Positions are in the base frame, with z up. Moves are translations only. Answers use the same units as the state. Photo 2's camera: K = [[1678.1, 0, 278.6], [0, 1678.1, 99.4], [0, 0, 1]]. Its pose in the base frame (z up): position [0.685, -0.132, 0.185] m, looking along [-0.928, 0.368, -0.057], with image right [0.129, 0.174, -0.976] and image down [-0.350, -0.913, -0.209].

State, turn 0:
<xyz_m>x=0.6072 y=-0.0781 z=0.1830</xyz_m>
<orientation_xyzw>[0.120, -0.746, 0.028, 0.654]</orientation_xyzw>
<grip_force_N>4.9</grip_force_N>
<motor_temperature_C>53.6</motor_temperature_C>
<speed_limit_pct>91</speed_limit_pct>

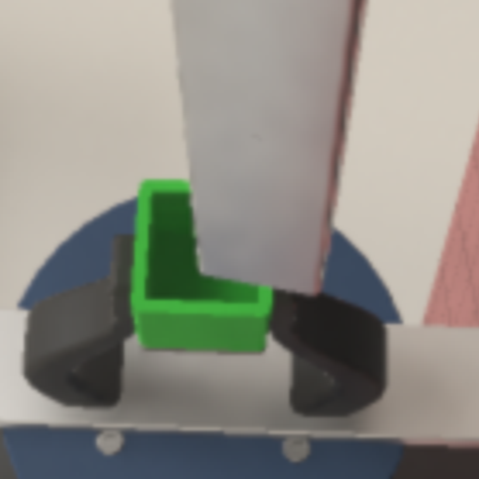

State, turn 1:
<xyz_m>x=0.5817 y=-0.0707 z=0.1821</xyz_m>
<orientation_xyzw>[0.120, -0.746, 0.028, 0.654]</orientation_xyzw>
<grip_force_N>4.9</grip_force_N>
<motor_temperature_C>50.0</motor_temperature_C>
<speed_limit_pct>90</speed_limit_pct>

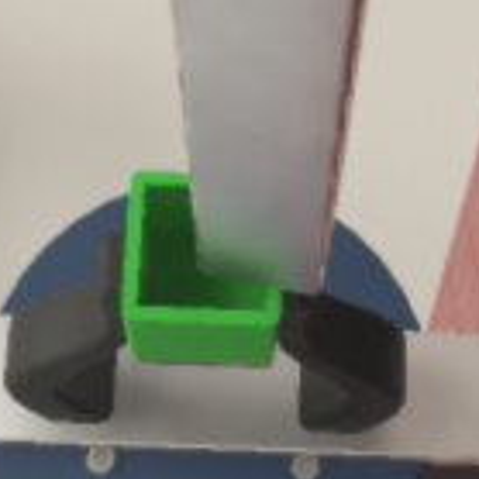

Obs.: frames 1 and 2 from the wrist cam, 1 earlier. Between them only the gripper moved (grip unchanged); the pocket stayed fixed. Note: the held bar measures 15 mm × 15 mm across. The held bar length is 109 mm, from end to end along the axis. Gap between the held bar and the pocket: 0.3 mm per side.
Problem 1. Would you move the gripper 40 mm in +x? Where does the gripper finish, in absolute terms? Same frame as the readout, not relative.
x=0.6217 y=-0.0707 z=0.1821
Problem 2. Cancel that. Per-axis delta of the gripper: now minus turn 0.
x=-0.0255 y=0.0074 z=-0.0009
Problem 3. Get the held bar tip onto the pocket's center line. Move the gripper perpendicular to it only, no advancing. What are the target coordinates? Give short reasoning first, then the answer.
Now at x=0.5817 y=-0.0707 z=0.1821
Move by x=-0.0007 y=-0.0034 z=0.0075
x: 0.5817 - 0.0007 = 0.5810
y: -0.0707 - 0.0034 = -0.0741
z: 0.1821 + 0.0075 = 0.1896
=> x=0.5810 y=-0.0741 z=0.1896
